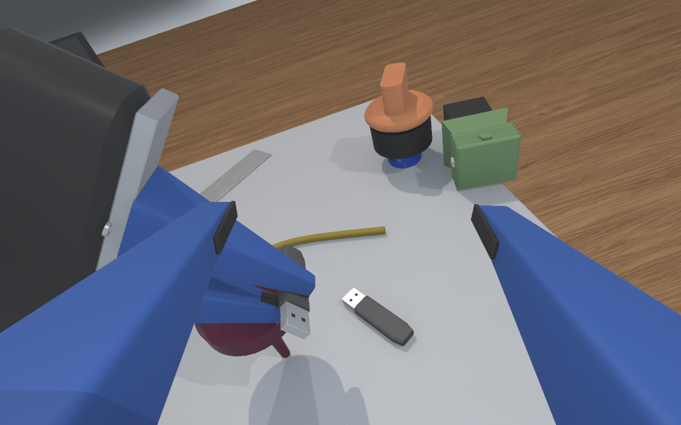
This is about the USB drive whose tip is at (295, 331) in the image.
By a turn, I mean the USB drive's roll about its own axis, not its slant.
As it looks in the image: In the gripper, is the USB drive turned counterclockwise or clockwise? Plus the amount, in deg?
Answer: 12° clockwise
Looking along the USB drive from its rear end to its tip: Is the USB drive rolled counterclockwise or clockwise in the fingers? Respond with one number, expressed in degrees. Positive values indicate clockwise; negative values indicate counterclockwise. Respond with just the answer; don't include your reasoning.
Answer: -12
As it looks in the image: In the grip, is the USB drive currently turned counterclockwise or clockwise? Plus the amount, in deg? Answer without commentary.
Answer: 12° clockwise
